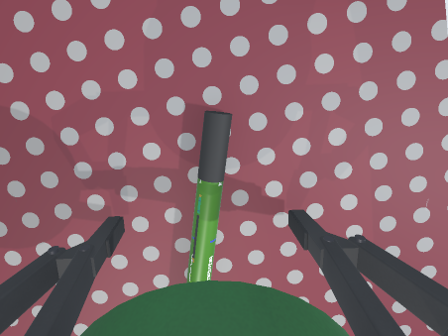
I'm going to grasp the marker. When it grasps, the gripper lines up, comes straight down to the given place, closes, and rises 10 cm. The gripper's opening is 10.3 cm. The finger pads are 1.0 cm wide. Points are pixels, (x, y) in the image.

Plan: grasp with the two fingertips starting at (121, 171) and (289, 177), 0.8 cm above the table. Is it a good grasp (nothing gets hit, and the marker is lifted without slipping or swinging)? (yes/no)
yes
